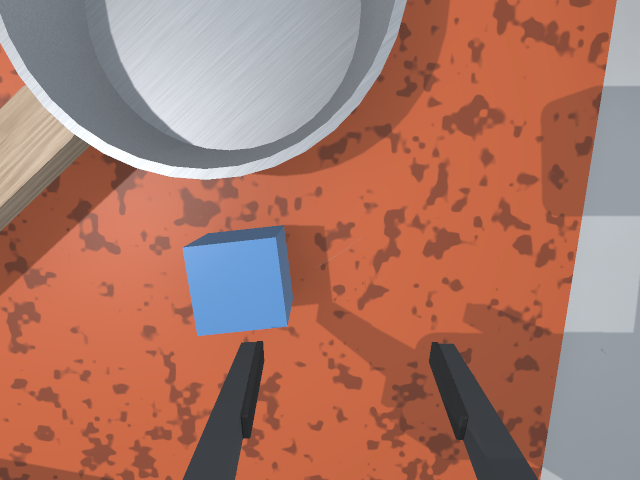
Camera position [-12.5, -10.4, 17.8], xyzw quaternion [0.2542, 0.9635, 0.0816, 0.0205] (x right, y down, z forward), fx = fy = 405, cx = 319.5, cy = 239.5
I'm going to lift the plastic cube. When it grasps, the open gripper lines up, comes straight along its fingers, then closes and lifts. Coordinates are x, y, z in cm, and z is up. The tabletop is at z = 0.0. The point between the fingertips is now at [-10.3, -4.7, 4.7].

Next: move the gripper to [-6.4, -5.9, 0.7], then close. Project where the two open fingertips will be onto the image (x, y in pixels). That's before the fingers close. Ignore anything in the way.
[187, 329] and [315, 330]

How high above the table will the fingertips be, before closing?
0.7 cm

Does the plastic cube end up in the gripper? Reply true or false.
false
